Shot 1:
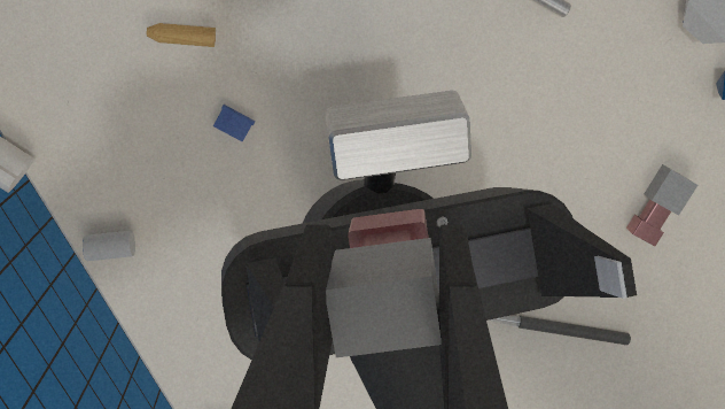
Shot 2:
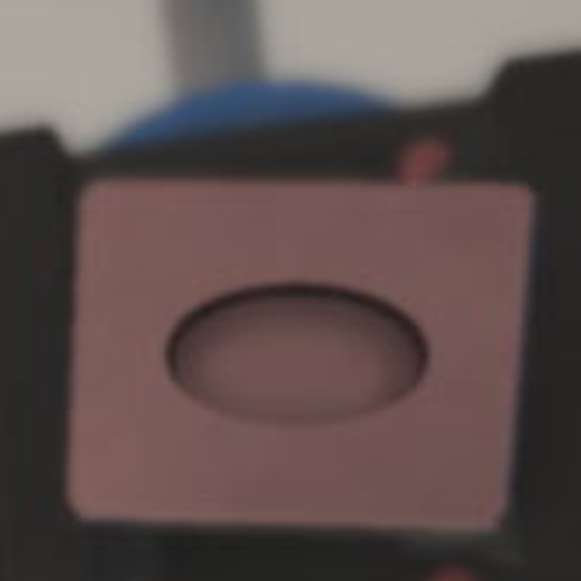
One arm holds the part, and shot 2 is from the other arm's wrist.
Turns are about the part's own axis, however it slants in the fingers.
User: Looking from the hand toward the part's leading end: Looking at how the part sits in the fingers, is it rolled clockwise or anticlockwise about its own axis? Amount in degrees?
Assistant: 8.2° anticlockwise

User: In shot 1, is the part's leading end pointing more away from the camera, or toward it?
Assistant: Away

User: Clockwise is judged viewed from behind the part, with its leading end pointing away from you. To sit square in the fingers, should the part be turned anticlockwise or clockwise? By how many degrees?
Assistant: 8.2° clockwise

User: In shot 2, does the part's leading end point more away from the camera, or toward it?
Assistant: Toward
